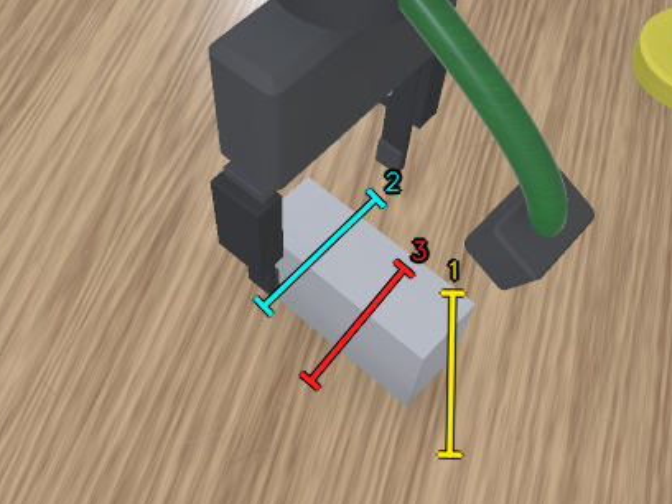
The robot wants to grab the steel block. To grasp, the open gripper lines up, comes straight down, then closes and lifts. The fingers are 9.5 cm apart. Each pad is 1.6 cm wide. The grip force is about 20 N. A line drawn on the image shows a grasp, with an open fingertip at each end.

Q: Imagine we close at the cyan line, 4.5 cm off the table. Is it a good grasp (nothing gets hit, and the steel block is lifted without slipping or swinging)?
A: No
